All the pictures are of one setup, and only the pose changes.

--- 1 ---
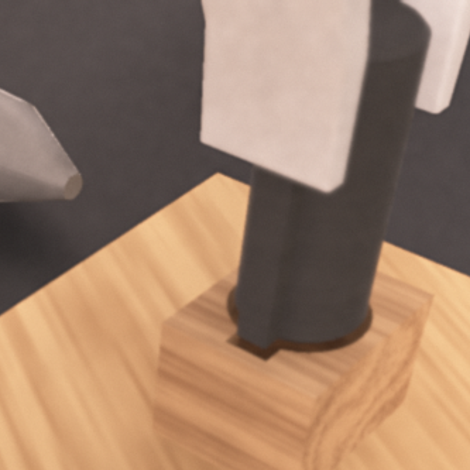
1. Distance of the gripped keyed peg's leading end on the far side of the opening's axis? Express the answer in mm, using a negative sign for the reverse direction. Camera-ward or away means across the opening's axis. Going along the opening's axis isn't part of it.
0.0
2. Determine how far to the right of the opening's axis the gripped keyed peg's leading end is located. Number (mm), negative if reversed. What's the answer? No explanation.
0.0
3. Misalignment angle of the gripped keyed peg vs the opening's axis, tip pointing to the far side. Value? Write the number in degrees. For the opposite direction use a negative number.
0.0
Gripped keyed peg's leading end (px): [299, 307]

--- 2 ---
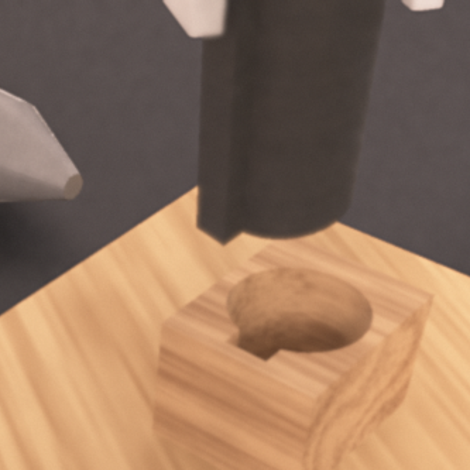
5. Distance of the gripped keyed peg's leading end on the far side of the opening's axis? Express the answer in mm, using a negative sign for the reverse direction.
-7.2
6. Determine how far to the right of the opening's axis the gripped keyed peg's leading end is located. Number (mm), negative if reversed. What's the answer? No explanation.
-6.1
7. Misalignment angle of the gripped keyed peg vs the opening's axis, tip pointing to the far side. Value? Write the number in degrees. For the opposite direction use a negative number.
10.5
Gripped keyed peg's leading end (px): [278, 195]

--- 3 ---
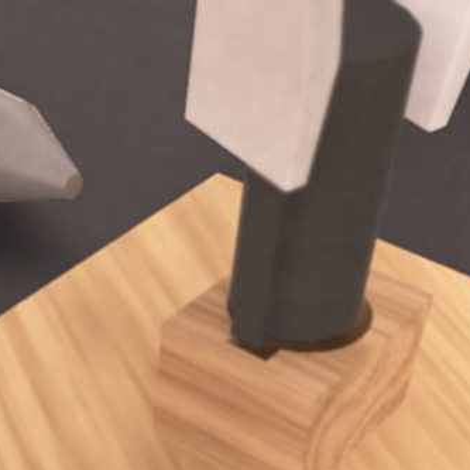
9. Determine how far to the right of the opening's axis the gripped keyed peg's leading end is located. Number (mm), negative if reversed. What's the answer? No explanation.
-1.0
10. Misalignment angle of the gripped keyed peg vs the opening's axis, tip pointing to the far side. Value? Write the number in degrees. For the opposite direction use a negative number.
0.4
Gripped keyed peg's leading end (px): [293, 306]

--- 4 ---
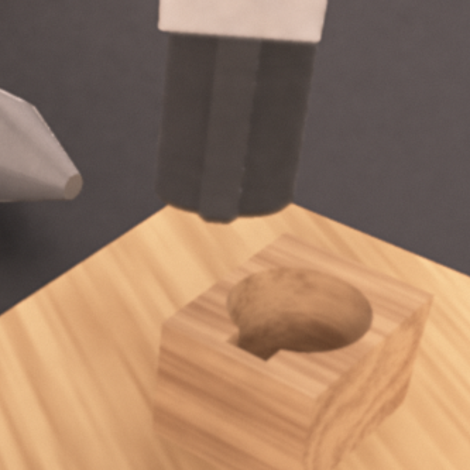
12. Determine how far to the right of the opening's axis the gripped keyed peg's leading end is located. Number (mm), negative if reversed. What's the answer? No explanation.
-14.6
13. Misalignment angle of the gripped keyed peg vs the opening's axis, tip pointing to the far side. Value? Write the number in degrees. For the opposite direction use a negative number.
-16.2
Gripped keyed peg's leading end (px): [222, 200]
